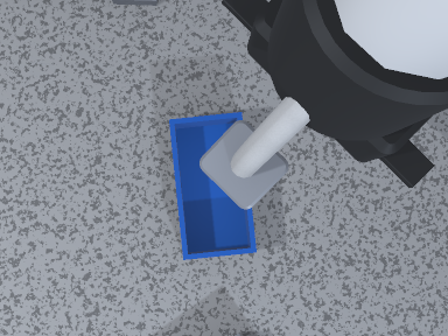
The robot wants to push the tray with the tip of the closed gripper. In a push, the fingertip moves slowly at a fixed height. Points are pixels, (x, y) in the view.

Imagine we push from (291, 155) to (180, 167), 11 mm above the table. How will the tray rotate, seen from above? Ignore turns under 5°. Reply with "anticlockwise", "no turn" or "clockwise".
anticlockwise
